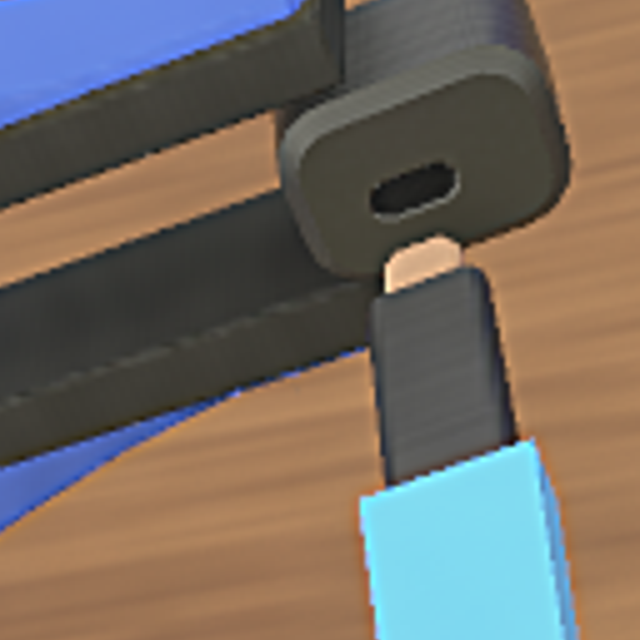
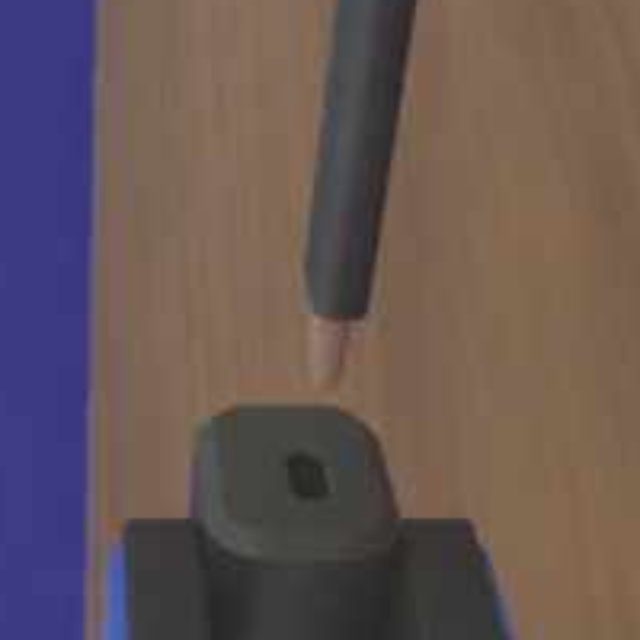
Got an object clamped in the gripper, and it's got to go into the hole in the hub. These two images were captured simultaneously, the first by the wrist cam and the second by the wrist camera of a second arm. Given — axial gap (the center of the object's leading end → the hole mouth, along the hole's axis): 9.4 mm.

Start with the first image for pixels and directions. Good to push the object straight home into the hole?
Yes. It's lined up and straight, so guide it straight in.
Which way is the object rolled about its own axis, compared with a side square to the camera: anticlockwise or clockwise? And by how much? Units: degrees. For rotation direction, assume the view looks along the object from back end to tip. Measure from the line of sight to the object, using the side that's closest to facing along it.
Anticlockwise, 12°
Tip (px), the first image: (421, 253)
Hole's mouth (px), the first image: (413, 191)
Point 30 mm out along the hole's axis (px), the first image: (443, 397)
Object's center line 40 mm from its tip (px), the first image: (467, 566)
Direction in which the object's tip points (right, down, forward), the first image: [0.01, -0.68, 0.73]
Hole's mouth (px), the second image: (308, 474)
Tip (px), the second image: (323, 375)
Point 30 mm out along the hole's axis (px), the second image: (354, 120)
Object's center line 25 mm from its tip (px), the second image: (367, 58)
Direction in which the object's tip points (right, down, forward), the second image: [-0.01, 0.75, 0.66]
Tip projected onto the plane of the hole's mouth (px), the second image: (310, 475)
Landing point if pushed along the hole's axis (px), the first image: (412, 193)
